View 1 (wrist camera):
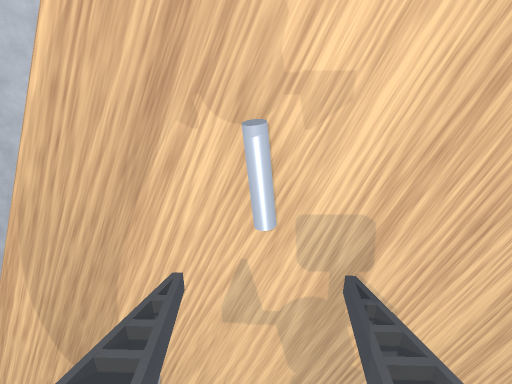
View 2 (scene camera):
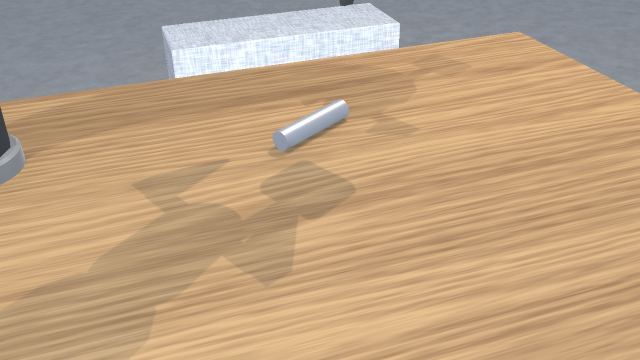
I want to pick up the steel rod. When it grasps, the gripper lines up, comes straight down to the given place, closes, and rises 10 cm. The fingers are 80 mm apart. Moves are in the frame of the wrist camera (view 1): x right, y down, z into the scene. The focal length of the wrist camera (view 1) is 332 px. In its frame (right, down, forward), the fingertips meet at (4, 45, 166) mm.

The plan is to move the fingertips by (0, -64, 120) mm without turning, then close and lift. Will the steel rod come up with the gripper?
Yes

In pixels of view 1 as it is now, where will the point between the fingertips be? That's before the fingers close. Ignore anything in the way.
(260, 169)
